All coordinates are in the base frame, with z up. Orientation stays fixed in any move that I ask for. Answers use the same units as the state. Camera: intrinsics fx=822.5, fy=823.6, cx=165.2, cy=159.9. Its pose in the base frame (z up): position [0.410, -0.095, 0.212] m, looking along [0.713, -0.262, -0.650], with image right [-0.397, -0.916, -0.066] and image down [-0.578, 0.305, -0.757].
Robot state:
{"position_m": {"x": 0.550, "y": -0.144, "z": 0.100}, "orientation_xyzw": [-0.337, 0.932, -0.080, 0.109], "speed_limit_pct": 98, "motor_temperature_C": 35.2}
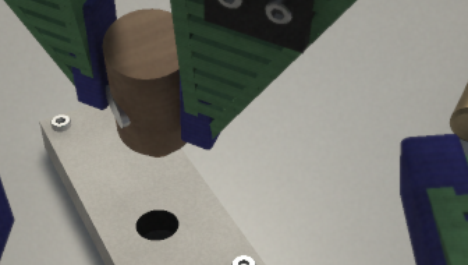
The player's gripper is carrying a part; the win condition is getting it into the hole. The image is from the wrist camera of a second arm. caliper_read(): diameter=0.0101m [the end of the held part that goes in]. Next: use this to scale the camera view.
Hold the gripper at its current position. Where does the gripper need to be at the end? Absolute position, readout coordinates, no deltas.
{"x": 0.550, "y": -0.144, "z": 0.100}
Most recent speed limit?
98%
